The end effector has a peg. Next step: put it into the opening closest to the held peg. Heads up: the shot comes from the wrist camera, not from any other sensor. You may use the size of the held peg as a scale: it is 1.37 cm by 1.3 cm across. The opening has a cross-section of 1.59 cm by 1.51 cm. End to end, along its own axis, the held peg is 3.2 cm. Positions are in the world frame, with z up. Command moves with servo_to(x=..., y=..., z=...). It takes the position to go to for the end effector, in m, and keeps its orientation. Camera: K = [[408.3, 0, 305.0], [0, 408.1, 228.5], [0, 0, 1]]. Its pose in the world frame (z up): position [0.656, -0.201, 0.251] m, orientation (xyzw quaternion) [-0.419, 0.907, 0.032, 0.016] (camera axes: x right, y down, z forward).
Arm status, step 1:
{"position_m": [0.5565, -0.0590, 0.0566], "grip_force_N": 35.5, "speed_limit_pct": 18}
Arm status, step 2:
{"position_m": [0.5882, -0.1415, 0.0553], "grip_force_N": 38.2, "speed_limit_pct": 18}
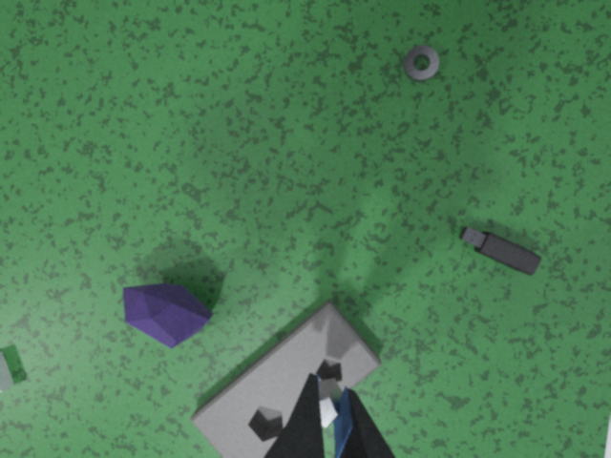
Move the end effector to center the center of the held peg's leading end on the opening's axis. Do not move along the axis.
servo_to(x=0.5876, y=-0.1415, z=0.0553)
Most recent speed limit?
18%
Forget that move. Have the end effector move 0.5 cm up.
servo_to(x=0.5882, y=-0.1415, z=0.0603)
